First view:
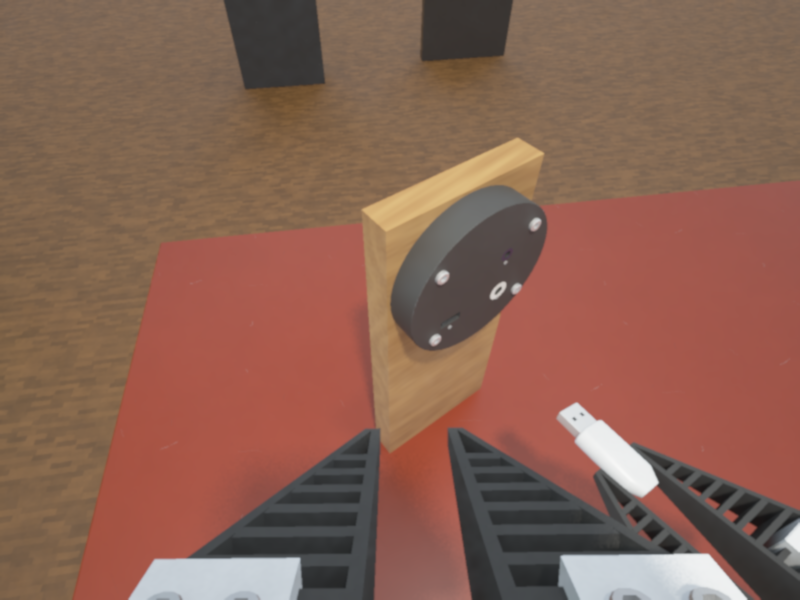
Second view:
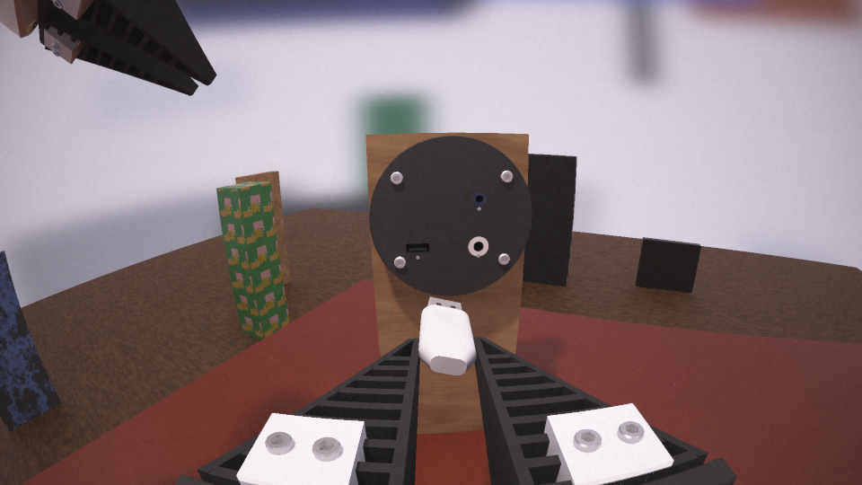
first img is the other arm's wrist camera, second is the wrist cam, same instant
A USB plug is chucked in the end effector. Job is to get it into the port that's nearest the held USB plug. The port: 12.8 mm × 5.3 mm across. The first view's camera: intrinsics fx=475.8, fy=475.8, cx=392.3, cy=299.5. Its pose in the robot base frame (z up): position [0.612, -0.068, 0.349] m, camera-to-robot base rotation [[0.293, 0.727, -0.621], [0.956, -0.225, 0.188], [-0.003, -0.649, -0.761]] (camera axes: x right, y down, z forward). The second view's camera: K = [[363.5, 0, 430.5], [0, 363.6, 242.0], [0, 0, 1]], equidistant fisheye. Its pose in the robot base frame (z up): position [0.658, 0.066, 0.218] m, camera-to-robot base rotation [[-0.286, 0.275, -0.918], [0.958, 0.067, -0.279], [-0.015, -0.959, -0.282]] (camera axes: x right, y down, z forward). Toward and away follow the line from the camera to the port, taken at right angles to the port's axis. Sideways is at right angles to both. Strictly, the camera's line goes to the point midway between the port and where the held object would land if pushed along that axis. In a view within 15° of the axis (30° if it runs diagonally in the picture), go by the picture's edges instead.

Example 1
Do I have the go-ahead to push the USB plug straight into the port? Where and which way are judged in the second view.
No. Swing the USB plug's back end 3° right and 4° away from the camera, pivoting on its tip. Turn it 14° counterclockwise, as seen from its back end. Move the USB plug 8.6 mm left and 2.4 mm toward the camera. Then guide it straight in.

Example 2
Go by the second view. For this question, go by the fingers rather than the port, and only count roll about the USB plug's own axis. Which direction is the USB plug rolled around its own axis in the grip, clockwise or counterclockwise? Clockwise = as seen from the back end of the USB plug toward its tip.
Clockwise
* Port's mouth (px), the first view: [450, 320]
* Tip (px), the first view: [566, 410]
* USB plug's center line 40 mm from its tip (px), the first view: [643, 484]
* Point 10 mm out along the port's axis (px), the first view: [463, 333]
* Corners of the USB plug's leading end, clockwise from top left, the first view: [559, 412], [576, 402], [572, 408], [555, 418]
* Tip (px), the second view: [444, 305]
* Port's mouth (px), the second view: [417, 248]
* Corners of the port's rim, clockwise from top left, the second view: [405, 244], [429, 243], [429, 252], [406, 253]
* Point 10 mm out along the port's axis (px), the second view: [418, 254]
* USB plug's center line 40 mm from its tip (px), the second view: [448, 360]
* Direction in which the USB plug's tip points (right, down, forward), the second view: [0.01, -0.22, 0.97]
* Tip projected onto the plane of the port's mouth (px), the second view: [433, 250]
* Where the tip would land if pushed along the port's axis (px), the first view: [463, 314]
